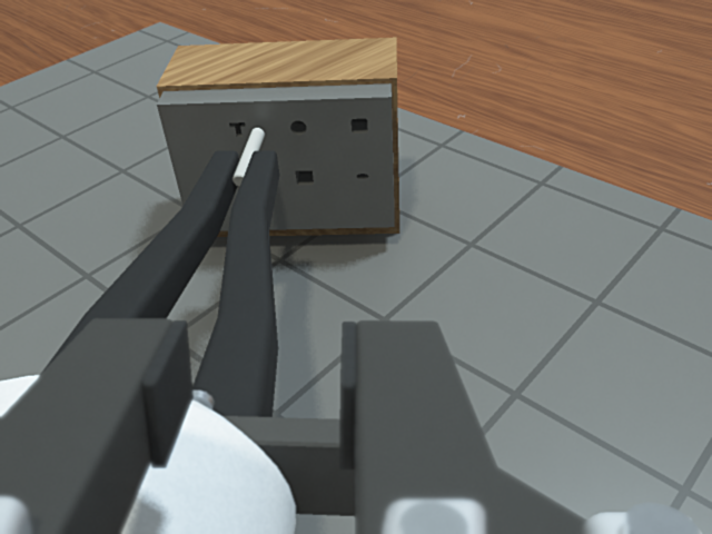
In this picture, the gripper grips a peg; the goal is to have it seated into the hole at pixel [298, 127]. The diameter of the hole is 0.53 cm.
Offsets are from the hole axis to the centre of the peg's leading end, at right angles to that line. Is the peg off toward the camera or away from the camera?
away from the camera

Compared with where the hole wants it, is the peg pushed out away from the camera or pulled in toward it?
Pushed out

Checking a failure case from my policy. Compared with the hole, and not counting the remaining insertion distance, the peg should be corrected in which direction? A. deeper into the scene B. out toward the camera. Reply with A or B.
B

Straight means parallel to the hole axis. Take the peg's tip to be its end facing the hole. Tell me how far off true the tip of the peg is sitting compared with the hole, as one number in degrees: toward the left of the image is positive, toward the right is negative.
-3°

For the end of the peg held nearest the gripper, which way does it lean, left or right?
left

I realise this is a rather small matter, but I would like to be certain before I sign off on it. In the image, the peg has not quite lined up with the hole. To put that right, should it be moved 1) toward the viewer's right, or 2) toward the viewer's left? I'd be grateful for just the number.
1

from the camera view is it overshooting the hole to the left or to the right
to the left
